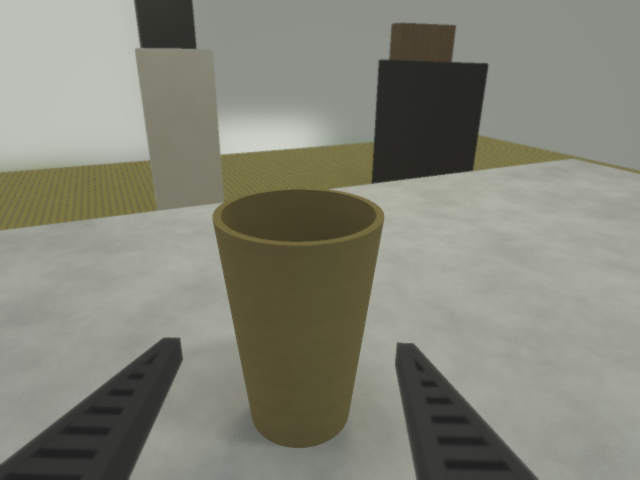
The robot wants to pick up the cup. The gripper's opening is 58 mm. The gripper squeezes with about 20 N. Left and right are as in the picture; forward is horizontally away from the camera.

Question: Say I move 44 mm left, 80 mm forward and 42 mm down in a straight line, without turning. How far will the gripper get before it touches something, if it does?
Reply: About 71 mm
